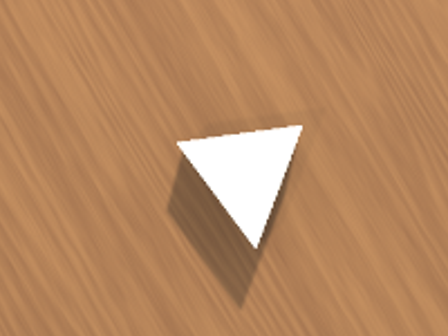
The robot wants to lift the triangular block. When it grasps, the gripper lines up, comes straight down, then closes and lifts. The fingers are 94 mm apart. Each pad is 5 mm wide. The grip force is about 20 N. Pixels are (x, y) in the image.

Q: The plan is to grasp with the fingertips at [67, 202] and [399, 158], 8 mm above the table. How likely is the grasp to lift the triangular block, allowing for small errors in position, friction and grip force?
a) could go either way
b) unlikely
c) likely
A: a
